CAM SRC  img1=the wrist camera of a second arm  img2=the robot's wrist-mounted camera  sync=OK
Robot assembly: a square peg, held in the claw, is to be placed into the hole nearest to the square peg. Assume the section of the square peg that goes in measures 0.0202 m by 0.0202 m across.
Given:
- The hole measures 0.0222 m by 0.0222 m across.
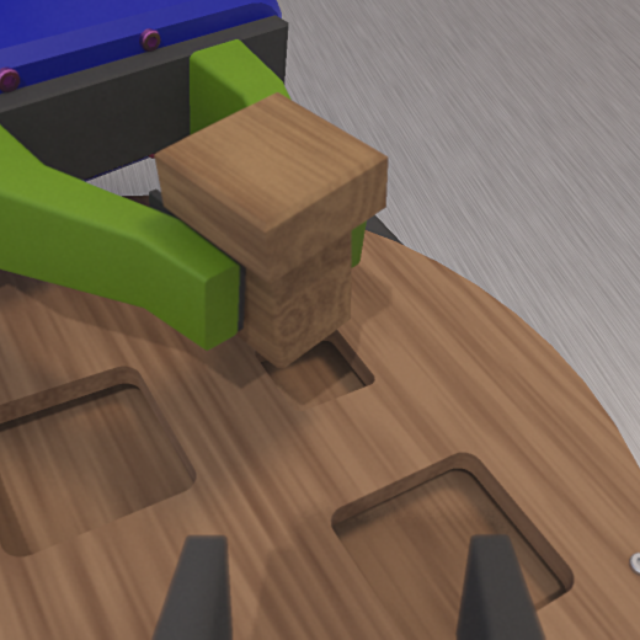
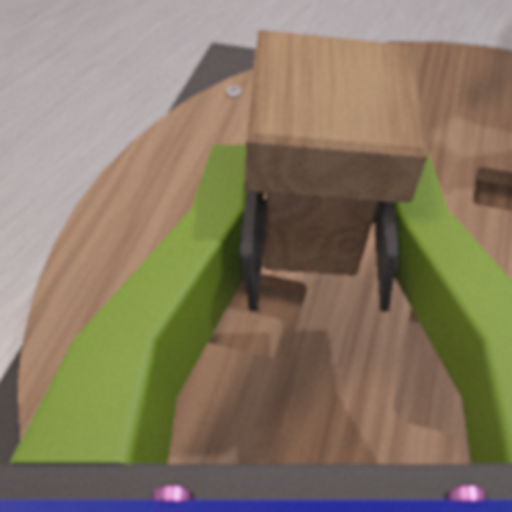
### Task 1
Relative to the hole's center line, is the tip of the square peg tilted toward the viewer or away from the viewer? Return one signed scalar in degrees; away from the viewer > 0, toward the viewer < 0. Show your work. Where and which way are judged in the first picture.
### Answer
If it were straight, the square peg would be seen about 46° from end-on
It's seen about 43° from end-on
Its back end leans 46 - 43 = 3° toward the viewer, so its tip points away from the viewer
=> +3

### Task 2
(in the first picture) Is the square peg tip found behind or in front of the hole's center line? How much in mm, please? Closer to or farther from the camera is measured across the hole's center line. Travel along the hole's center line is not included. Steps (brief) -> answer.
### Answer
The first picture: tip at (284, 318), hole at (314, 365)
The second picture: tip at (310, 235), hole at (253, 310)
Let g be the gap along the axis, d the offset away from the first picture's camera, and s the offset to the right in the first picture
s ≈ -7.6 mm
In the first picture it looks 8.8 mm out along the axis: 0.69 g + 0.72 d + 0.02 s = 8.8
In the second picture it looks 13.9 mm out along the axis: 0.55 g - 0.45 d + 0.71 s = 13.9
Solving: g = 25.4 mm, d = -11.9 mm
=> In front, 11.9 mm

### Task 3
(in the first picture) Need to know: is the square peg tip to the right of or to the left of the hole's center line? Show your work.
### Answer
Tip at (284, 318), hole at (314, 365)
Gap along the axis ≈ 25.6 mm
Pushed straight in, it lands at (277, 400)
Its miss has a component of 33.2 px to the left
Scale that way ≈ 4.35 px/mm
Offset = 33.2 / 4.35 = 7.6 mm
=> Left

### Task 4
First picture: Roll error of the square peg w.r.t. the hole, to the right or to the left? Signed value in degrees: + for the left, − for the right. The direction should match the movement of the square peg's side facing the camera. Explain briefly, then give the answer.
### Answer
Across its tip, its midline runs from (248, 343) to (318, 294)
Matched to the hole, that would run from (241, 336) to (325, 301)
So it's rolled about 14° to the right
=> -14
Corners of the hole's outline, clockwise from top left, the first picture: (250, 349), (331, 322), (379, 381), (295, 414)
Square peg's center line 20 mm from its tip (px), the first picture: (279, 246)
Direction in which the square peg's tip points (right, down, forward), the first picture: [-0.04, 0.70, 0.71]
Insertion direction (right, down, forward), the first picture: [-0.15, 0.74, 0.66]
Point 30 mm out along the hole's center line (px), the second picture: (243, 231)
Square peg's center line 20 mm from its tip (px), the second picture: (321, 172)
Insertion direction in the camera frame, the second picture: [0.00, 0.66, 0.75]
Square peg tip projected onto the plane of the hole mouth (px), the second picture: (311, 301)
